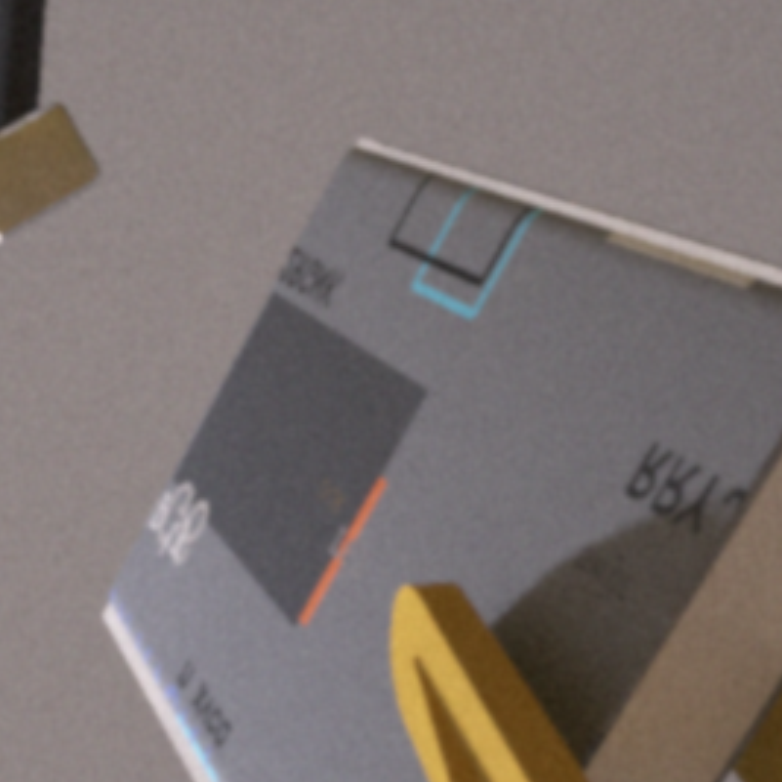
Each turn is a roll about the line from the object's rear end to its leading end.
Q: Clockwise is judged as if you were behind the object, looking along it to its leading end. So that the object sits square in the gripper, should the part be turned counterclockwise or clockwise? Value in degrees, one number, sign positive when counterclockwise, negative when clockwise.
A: 30
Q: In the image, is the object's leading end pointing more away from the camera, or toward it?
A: away
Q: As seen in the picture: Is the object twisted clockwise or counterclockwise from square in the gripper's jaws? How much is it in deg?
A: clockwise, 30°
